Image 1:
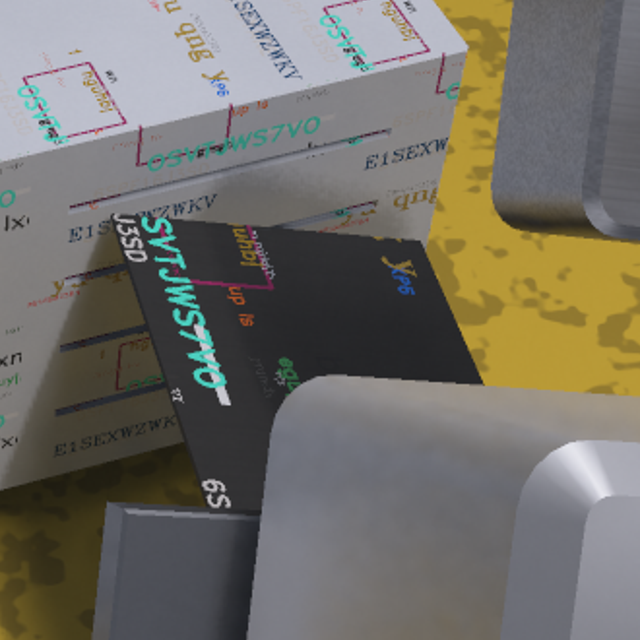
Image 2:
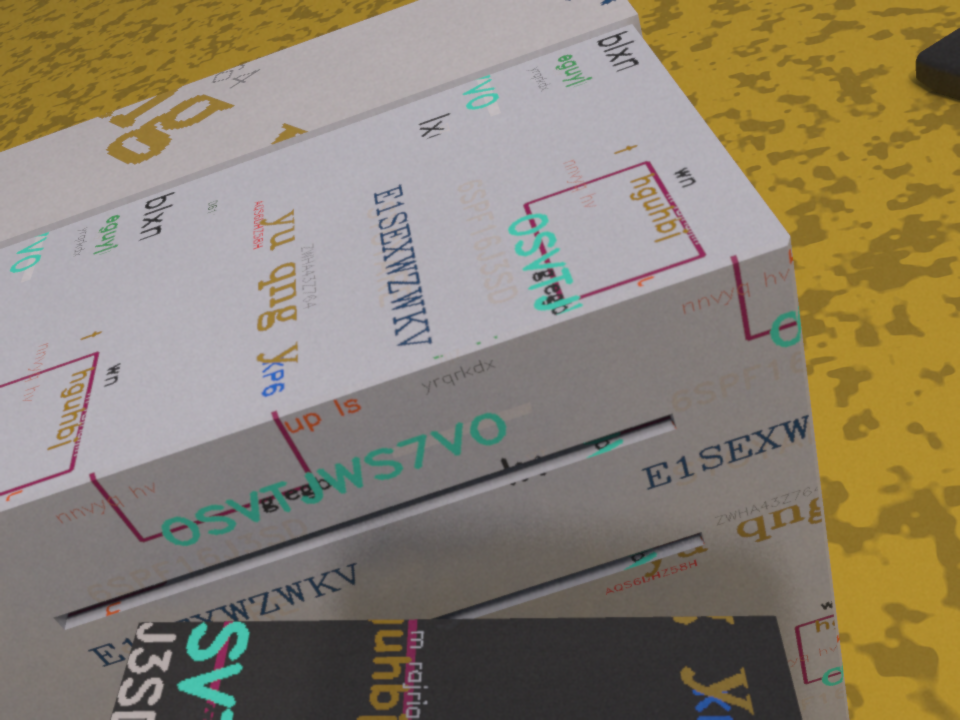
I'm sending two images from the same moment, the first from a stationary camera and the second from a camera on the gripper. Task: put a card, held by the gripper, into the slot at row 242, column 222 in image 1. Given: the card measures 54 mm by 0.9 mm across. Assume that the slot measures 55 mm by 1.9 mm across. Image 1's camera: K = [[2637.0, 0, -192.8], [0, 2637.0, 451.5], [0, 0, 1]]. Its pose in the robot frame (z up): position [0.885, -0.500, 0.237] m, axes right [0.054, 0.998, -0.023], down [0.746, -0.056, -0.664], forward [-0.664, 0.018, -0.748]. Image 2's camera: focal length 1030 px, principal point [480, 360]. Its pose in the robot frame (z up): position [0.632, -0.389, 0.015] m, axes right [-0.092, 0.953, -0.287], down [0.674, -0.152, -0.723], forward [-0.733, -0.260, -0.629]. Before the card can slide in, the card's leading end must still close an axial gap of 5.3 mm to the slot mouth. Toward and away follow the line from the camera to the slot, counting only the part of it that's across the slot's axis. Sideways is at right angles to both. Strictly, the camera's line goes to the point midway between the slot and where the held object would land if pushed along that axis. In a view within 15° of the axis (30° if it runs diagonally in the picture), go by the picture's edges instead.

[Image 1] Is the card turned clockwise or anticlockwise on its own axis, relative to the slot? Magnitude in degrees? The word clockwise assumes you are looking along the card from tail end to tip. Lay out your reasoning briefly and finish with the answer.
Across its tip, its midline runs from [118, 215] to [411, 241]
Matched to the slot, that would run from [110, 247] to [423, 209]
So it's rolled about 16° clockwise
=> clockwise, 16°

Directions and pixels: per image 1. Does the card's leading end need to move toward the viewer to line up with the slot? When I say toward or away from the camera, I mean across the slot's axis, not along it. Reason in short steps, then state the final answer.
Image 1: tip at [267, 228], slot at [222, 242]
Image 2: tip at [456, 620], slot at [420, 628]
Let g be the gap along the axis, d the offset away from image 1's camera, and s the offset to the right in image 1
s ≈ 7.2 mm
In image 1 it looks 1.9 mm out along the axis: 0.77 g + 0.64 d - 0.01 s = 1.9
In image 2 it looks 3.1 mm across the axis (right is positive): 0.67 d + 0.75 s = 3.1
Solving: g = 5.4 mm, d = -3.4 mm
=> no

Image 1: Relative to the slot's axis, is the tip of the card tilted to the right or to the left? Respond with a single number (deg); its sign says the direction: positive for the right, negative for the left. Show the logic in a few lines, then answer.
Tip at [267, 228]
30 mm back along its center line: [319, 362]
If it were straight, that would be at [350, 357]
The difference has a component of 28.6 px to the left
At about 6.69 px/mm, that's 28.6 / 6.69 = 4.3 mm
Its tail end leans asin(4.3 / 30) = 8° that way, so its tip points to the right
=> 8
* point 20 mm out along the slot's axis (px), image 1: [274, 325]
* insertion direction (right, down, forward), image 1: [-0.31, -0.71, 0.64]
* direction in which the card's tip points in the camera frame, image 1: [-0.15, -0.74, 0.66]
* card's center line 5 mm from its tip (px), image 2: [455, 672]
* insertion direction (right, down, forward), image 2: [-0.15, -0.61, 0.77]
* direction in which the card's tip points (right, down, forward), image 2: [0.00, -0.66, 0.76]
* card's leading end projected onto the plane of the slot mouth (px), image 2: [448, 572]
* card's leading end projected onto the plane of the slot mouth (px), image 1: [253, 206]

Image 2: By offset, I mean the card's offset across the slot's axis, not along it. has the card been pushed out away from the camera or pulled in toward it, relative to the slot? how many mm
pulled in toward the camera, 7.3 mm

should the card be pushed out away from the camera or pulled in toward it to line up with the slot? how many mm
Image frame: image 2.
pushed out away from the camera, 7.3 mm
